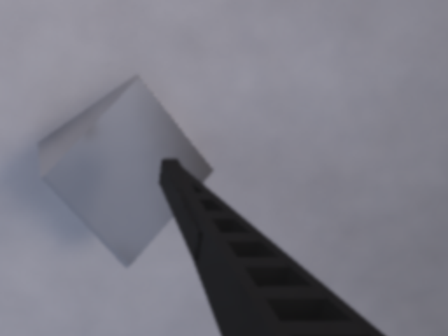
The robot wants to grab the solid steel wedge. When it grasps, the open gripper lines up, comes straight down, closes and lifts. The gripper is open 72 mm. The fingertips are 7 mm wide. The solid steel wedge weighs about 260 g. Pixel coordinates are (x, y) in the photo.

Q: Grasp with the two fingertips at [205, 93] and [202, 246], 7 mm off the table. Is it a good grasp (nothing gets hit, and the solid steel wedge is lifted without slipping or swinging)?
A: No.
